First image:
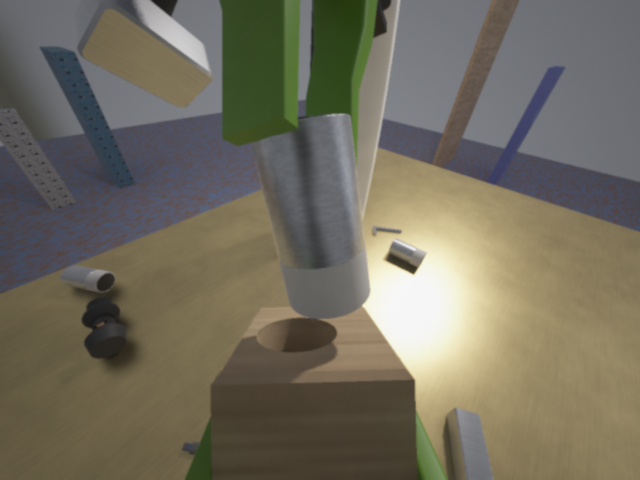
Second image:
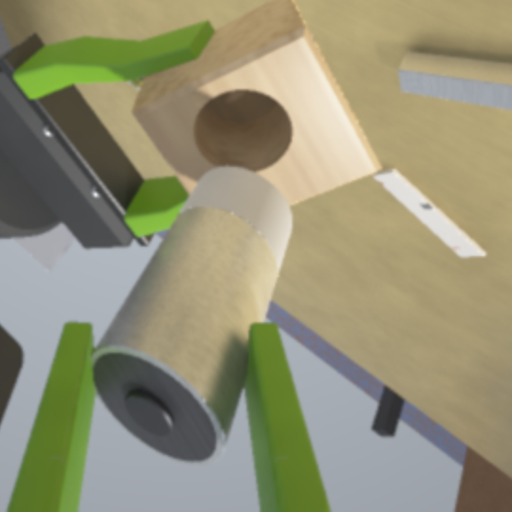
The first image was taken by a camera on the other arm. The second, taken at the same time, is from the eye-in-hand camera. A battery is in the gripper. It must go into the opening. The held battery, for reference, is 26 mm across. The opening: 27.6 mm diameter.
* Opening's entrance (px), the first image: (297, 332)
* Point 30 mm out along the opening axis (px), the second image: (249, 210)
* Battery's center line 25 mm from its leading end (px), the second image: (206, 286)

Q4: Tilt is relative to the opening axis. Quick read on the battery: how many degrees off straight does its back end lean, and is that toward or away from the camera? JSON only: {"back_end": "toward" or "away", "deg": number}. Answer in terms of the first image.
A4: {"back_end": "toward", "deg": 18}

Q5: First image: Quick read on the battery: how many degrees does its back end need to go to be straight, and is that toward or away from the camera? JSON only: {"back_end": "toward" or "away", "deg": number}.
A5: {"back_end": "away", "deg": 18}
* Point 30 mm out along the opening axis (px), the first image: (295, 245)
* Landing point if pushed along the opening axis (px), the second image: (239, 170)
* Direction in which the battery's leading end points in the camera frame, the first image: [0.17, 0.94, 0.30]
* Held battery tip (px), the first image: (329, 292)
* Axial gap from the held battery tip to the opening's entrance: 15.2 mm

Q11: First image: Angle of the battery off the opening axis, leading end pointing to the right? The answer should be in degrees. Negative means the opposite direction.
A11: 9

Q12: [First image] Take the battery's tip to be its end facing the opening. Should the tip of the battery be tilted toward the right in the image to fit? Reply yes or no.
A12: no
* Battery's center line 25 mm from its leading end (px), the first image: (316, 217)

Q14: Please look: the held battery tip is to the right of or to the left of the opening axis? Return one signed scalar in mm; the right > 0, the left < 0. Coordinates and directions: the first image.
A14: 10.9

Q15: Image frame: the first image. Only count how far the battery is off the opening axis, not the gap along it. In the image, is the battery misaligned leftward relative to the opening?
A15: No
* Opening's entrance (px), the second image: (242, 132)
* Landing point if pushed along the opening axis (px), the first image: (330, 340)
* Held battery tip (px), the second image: (242, 208)

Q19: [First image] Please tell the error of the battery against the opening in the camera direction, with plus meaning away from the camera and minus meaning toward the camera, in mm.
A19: -6.8 mm

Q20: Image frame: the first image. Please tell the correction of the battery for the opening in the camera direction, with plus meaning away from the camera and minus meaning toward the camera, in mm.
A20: +6.8 mm

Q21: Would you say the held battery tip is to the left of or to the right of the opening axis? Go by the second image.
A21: Left

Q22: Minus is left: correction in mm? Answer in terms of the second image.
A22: 1.6 mm
